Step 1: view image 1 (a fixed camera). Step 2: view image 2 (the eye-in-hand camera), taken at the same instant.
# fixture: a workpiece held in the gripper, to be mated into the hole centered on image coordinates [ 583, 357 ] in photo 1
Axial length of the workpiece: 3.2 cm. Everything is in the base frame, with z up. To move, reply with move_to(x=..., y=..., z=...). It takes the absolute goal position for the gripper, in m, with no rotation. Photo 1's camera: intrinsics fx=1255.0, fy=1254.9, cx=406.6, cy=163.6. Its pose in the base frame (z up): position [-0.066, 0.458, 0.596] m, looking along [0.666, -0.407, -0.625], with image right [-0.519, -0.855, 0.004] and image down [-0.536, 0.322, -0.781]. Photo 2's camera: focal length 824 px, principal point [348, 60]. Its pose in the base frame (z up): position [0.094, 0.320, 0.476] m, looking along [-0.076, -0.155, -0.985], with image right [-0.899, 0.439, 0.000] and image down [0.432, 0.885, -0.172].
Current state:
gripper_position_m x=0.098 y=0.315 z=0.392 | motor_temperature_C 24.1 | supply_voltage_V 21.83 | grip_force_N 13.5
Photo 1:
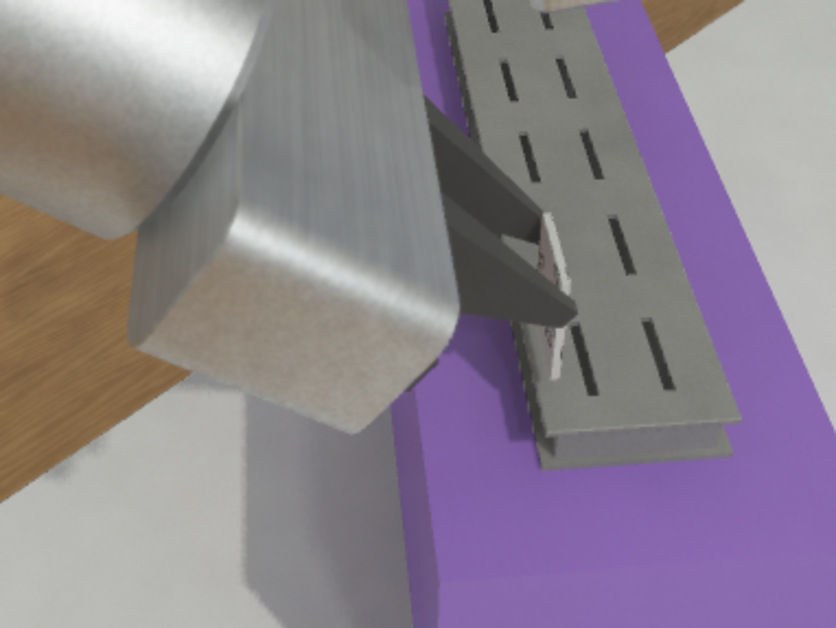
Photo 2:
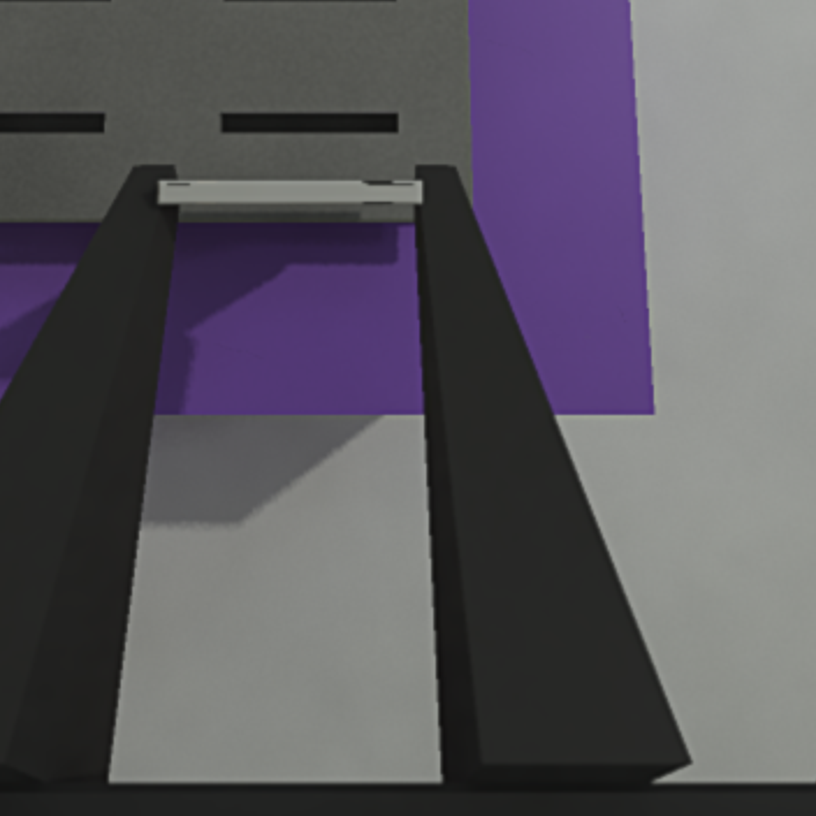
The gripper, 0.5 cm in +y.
move_to(x=0.098, y=0.320, z=0.392)

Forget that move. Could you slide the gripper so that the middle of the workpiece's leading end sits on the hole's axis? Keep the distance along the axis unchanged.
move_to(x=0.094, y=0.306, z=0.392)
